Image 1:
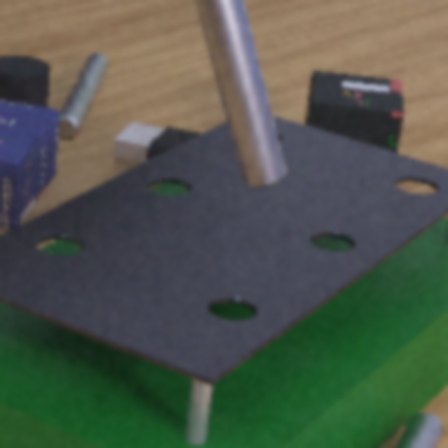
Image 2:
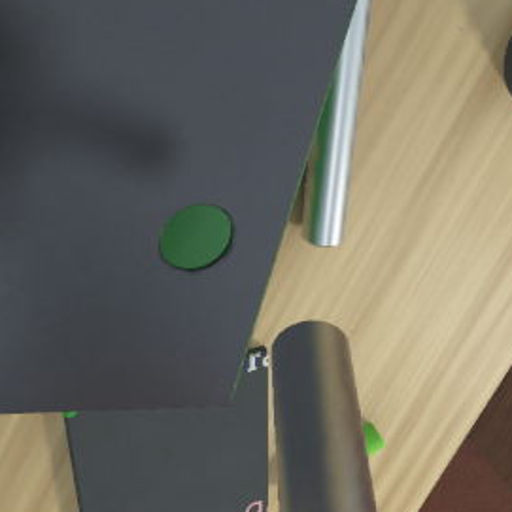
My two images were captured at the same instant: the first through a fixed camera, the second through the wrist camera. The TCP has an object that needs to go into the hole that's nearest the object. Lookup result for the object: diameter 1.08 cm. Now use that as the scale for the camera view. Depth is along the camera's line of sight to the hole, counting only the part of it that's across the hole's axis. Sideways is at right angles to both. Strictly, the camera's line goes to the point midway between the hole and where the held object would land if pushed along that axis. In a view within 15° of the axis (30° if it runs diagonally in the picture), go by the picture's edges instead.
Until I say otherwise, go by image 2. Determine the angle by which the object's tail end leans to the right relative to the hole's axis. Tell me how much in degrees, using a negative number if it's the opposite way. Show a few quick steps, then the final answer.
Tip at (309, 345)
20 mm back along its center line: (321, 454)
If it were straight, that would be at (379, 435)
The difference has a component of 57.5 px to the left
At about 8.47 px/mm, that's 57.5 / 8.47 = 6.8 mm
Its tail end leans asin(6.8 / 20) = 20° that way, so its tip points to the right
So: -20

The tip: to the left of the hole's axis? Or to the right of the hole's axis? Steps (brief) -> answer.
Tip at (309, 345), hole at (198, 240)
Gap along the axis ≈ 35.2 mm
Pushed straight in, it lands at (221, 231)
Its miss has a component of 24.1 px to the right
Scale that way ≈ 6.06 px/mm
Offset = 24.1 / 6.06 = 4.0 mm
So: right
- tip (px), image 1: (266, 181)
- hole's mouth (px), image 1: (232, 308)
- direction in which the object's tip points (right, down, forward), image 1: [0.29, 0.82, 0.49]
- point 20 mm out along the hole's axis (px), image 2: (242, 301)
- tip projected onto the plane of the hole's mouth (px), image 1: (248, 310)

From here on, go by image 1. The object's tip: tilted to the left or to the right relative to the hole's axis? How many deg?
21 degrees right

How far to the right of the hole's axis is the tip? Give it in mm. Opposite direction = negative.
4.2

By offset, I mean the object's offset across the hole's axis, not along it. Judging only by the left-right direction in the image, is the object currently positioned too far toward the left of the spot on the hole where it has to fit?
No
